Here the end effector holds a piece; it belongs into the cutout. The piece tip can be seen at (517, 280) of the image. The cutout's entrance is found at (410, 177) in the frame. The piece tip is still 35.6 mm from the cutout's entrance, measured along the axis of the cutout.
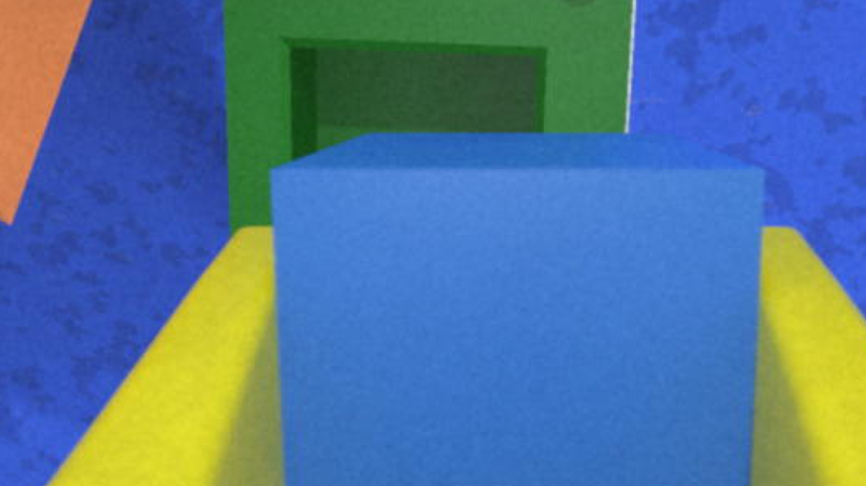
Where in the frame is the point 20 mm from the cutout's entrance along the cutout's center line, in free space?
(377, 204)
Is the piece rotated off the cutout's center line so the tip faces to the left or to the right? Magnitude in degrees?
left, 4°
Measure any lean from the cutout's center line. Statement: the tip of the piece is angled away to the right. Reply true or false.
false
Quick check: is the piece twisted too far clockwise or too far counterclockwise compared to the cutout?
counterclockwise
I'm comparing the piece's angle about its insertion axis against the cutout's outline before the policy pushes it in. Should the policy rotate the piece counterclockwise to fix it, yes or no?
No.
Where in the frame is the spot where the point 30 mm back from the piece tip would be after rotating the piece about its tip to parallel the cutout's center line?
(483, 388)
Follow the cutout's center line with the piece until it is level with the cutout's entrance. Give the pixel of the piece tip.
(538, 214)
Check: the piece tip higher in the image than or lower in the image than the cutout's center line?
lower
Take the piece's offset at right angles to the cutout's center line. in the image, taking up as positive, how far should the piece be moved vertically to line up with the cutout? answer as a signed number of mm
+4 mm
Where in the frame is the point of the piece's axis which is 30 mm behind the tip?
(517, 367)
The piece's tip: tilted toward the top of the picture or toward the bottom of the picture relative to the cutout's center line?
down
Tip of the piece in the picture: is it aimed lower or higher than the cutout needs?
lower
